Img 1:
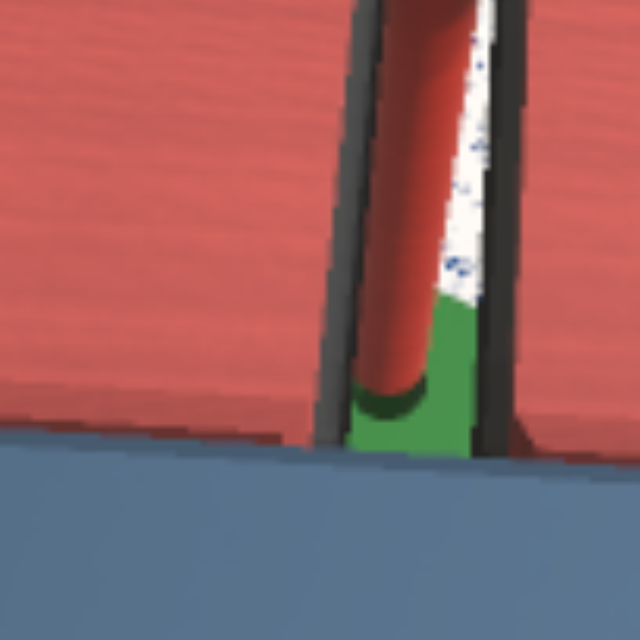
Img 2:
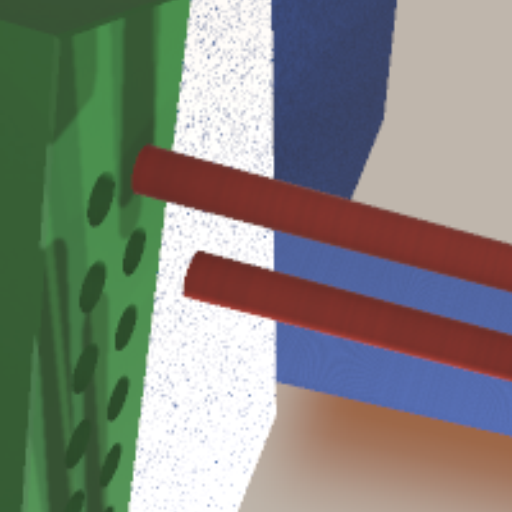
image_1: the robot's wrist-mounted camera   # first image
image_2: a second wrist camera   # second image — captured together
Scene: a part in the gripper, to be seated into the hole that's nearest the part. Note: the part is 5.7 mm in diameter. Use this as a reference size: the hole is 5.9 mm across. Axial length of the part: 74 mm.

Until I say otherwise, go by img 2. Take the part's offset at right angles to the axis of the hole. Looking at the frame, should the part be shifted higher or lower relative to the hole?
Higher

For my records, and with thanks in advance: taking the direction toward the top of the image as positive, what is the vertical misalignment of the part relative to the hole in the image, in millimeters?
-0.9 mm

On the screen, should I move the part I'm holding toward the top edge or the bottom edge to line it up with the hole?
top

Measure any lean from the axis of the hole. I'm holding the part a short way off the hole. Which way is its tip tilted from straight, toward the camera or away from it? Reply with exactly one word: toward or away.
toward

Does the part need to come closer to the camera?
No.

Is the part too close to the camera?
Yes.

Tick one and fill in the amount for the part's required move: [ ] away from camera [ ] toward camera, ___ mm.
Away from camera, 0.8 mm
